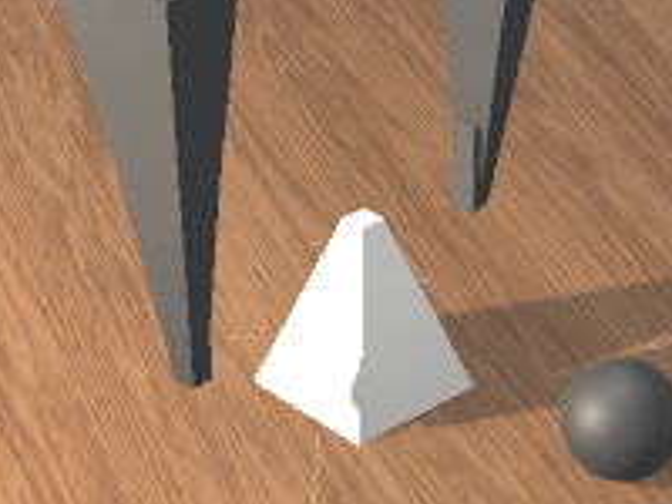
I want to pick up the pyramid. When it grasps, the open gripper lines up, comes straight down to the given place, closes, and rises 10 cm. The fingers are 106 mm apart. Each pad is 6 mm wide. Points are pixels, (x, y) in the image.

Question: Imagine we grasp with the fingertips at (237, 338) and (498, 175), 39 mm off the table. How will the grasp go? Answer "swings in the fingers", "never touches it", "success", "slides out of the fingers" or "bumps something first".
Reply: success
